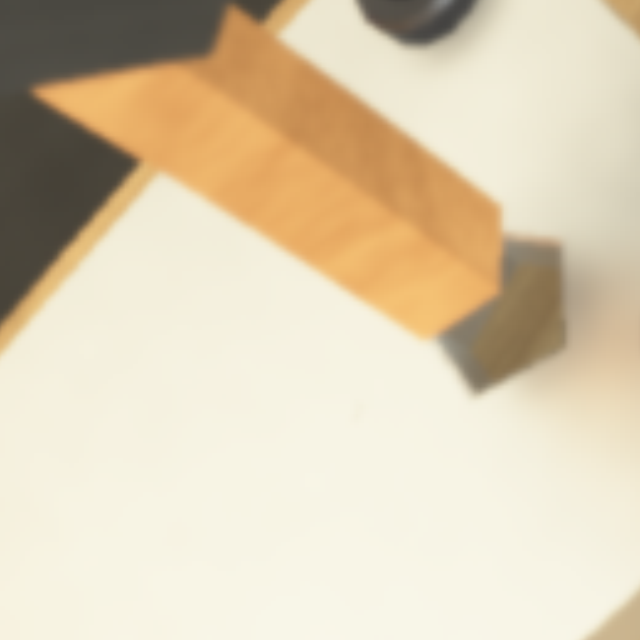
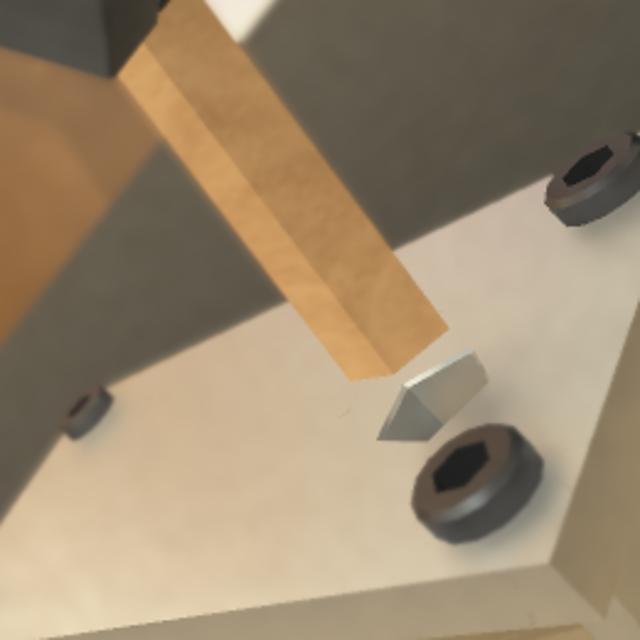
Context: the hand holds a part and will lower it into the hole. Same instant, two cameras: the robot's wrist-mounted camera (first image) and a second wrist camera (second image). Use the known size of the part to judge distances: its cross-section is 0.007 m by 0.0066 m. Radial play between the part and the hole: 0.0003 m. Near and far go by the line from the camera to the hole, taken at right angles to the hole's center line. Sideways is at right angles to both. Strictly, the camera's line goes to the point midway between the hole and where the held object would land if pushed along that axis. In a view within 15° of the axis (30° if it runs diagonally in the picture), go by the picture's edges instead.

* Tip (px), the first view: (446, 265)
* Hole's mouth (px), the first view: (496, 307)
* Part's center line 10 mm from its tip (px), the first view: (298, 162)
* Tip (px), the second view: (400, 347)
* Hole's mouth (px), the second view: (432, 398)
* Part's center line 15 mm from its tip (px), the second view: (254, 152)
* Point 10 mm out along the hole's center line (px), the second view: (325, 285)
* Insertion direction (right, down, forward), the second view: [0.71, 0.68, 0.19]
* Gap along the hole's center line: 3.7 mm
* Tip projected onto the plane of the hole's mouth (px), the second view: (439, 388)
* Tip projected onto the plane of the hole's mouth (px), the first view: (490, 292)
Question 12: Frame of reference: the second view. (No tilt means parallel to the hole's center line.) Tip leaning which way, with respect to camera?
Toward the camera.
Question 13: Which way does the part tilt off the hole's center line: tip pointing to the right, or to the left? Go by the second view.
Left
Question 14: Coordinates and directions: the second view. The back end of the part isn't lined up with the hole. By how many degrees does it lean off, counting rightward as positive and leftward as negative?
+6°
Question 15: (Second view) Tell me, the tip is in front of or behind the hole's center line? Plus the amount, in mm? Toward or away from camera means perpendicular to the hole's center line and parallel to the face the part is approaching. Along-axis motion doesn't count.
Behind, 0.4 mm
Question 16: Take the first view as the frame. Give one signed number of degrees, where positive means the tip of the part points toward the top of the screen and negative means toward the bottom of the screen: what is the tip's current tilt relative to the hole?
-4
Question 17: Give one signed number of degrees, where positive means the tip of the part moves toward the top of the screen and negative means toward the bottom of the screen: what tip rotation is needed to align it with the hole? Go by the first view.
4
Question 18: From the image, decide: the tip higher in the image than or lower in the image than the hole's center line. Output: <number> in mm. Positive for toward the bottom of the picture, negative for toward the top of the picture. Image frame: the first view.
-0.4
